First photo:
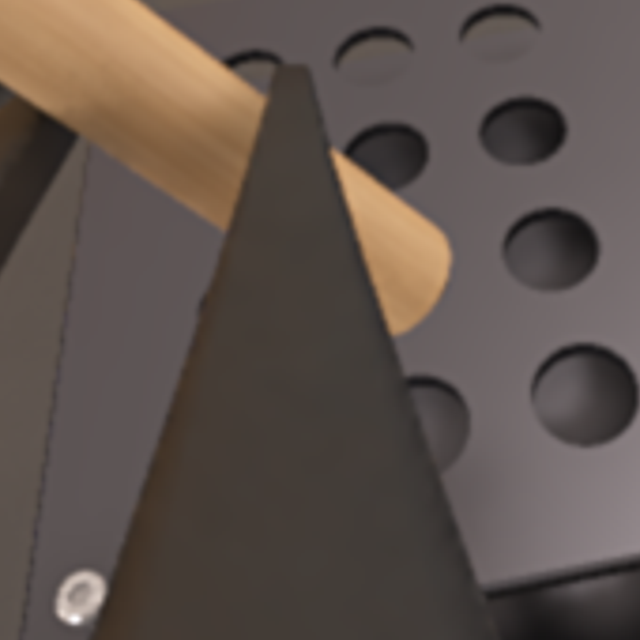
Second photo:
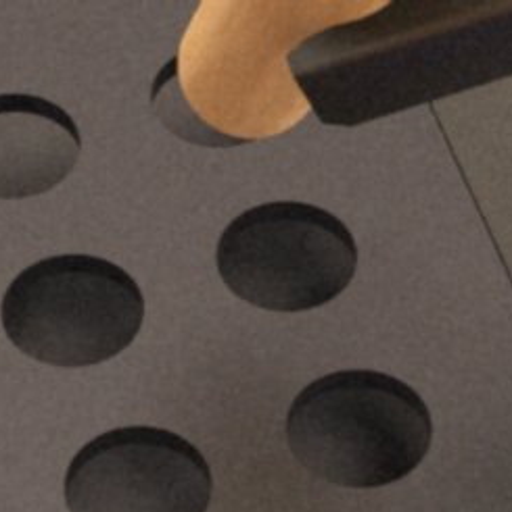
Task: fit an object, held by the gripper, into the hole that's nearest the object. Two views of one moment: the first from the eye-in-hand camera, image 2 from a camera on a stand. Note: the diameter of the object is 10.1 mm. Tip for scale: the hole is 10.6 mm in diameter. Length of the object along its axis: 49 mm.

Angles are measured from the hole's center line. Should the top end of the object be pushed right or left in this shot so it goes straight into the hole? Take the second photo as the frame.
Left.
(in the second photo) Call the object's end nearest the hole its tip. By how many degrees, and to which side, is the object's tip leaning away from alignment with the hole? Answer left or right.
8 degrees, left
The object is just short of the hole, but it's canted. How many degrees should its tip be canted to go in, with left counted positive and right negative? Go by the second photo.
-8°
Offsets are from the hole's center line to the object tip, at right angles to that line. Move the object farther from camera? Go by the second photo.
No
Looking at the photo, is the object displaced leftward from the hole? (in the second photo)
Yes
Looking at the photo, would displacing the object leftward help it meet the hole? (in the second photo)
No
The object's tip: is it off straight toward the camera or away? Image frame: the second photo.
Away, by 30°.
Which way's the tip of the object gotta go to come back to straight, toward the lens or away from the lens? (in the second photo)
Toward
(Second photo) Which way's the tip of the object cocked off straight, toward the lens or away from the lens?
Away
